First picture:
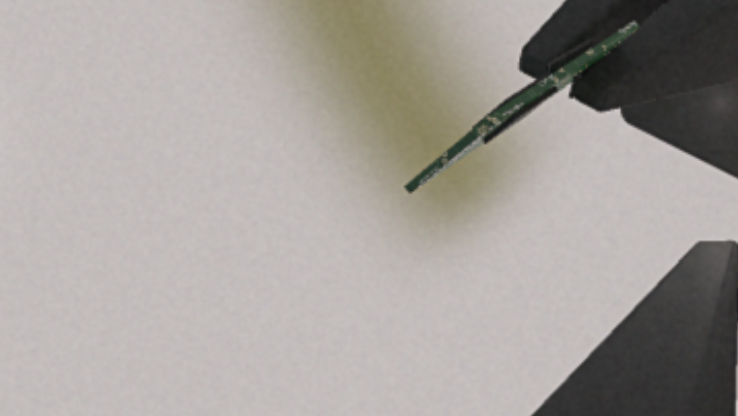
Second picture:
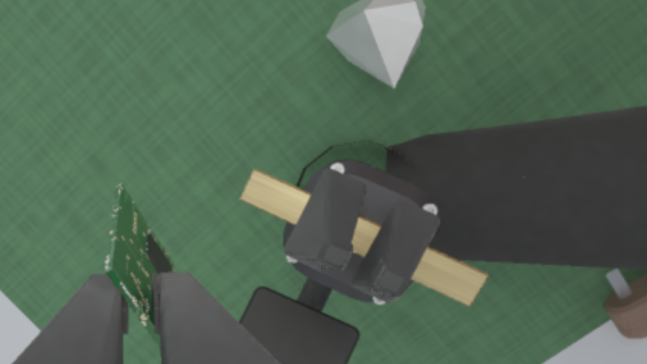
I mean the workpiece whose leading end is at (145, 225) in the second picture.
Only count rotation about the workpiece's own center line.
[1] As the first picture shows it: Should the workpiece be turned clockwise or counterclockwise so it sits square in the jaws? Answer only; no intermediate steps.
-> Counterclockwise

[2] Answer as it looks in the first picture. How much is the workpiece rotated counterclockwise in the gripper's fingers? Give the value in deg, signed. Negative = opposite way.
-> -31

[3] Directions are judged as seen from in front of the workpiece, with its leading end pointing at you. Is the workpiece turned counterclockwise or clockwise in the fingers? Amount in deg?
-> Clockwise, 31°

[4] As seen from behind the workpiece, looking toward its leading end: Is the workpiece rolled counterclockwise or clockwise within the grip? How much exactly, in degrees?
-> Counterclockwise, 31°
